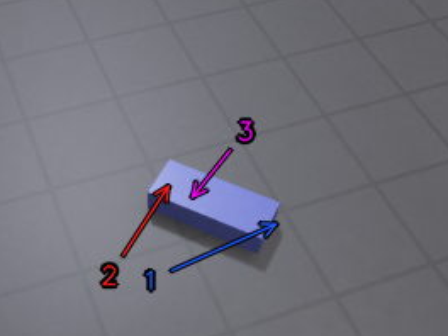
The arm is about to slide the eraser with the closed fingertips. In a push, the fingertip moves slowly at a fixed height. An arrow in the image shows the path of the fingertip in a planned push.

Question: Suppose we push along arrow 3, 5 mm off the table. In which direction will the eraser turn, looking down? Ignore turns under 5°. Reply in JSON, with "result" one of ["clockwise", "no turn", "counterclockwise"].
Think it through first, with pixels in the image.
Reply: The push goes from (230, 149) to (192, 196).
In the image, it goes mostly down.
The center of mass is at (212, 205).
The push's line passes left of the center of mass.
Pushing down, left of the center of mass, turns it counterclockwise.
Answer: {"result": "counterclockwise"}
